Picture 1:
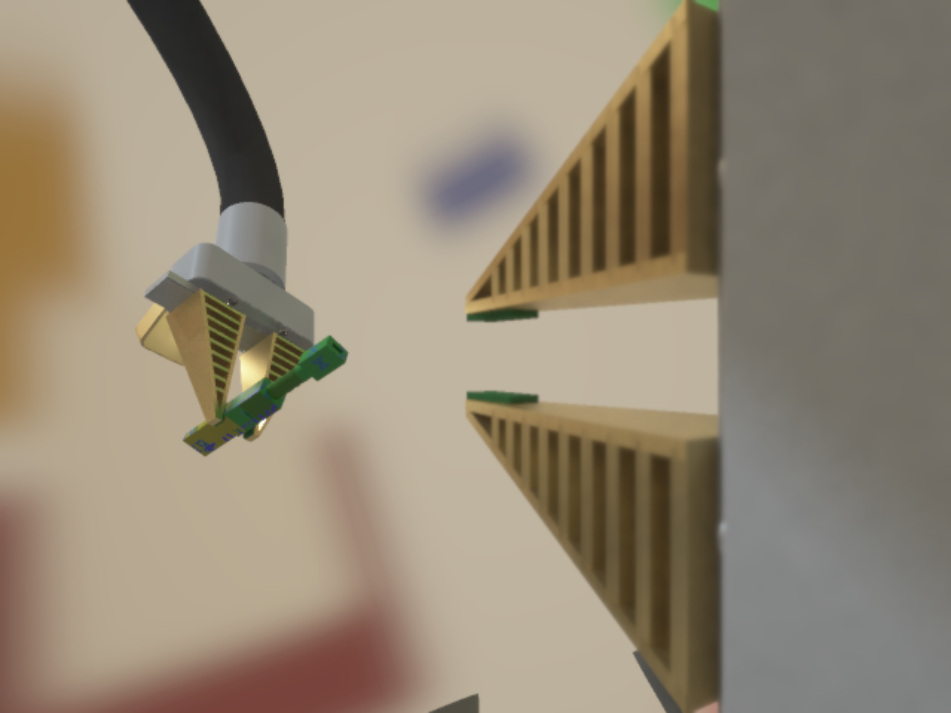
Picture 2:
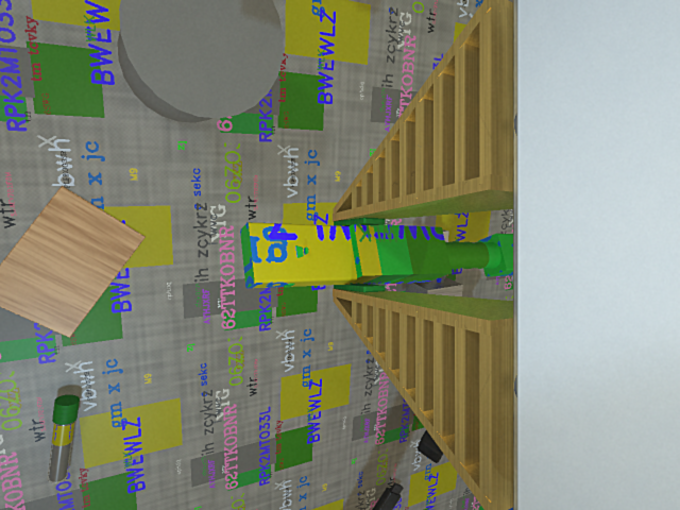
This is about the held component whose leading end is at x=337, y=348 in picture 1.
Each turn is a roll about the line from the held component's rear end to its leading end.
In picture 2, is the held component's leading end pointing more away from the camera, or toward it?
Away
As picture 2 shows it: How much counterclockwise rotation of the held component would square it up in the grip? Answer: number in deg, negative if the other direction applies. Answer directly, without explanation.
-17
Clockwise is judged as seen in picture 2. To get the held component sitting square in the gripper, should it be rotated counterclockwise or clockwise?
Clockwise
